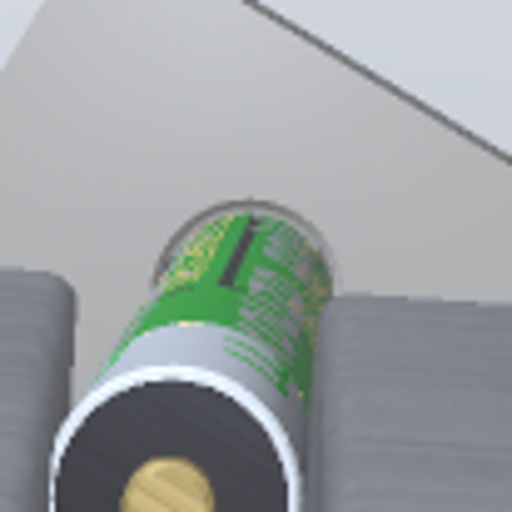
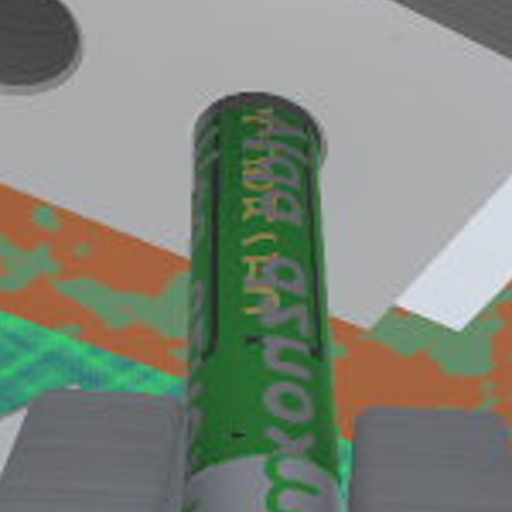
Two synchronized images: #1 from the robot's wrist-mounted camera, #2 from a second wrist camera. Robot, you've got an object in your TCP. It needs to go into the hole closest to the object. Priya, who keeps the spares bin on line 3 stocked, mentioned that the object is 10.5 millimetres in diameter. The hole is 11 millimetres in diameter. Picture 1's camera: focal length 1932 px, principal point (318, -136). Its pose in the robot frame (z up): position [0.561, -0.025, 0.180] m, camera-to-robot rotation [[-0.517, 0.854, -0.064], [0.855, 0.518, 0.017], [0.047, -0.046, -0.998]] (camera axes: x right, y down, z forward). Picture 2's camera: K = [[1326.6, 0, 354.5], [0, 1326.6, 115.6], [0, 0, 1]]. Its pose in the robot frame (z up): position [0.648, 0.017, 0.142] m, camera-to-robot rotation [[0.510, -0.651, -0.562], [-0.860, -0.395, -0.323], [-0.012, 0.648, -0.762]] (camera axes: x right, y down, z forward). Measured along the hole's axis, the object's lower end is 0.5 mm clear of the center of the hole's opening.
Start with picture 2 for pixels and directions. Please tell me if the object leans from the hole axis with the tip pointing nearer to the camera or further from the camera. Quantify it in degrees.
1.0° further

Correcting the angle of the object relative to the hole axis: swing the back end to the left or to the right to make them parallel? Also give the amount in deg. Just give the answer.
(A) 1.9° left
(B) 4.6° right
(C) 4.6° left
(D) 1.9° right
C

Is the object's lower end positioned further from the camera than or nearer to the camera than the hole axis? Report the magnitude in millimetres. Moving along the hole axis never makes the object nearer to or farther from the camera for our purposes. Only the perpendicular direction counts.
0 mm

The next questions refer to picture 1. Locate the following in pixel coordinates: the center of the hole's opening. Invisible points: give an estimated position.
(247, 297)

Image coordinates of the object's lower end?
(248, 298)

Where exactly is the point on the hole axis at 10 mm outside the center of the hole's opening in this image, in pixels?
(249, 328)

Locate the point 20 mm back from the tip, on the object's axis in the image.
(221, 368)

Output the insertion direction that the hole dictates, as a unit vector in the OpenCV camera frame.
[-0.05, 0.05, 1.00]

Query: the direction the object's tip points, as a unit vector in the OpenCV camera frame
[0.03, 0.04, 1.00]

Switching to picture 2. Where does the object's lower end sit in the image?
(255, 150)

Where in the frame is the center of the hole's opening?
(256, 145)

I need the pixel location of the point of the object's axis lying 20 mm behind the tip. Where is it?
(258, 330)

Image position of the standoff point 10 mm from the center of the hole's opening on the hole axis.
(247, 229)

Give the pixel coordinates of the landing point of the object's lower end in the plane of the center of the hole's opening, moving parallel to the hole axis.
(255, 146)

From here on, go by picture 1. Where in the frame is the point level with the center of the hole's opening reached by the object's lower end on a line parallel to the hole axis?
(248, 296)
